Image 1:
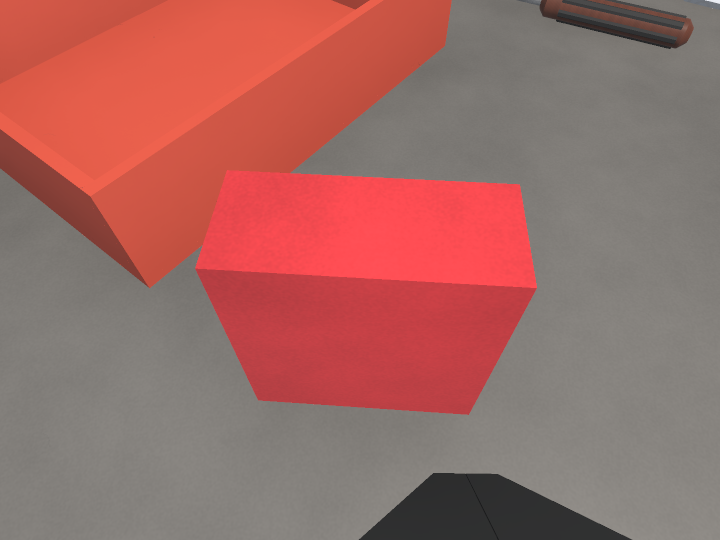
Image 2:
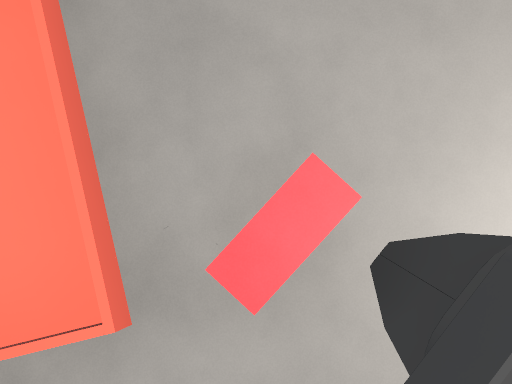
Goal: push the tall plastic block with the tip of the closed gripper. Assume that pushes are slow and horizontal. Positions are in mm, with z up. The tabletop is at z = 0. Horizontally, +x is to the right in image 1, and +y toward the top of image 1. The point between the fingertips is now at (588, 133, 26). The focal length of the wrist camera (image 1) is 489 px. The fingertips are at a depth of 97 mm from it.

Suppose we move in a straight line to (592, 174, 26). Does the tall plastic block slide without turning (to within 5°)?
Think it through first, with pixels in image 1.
The push goes from (464, 486) to (458, 309).
In image 1, it goes mostly up.
The center of mass is at (366, 311). Projected to the push's height, it's at (366, 322).
The push's line passes right of the center of mass.
Pushing up, right of the center of mass, turns it counterclockwise.
Answer: No

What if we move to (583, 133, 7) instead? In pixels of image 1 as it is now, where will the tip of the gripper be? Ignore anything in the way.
(425, 503)

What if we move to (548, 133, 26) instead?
(263, 486)
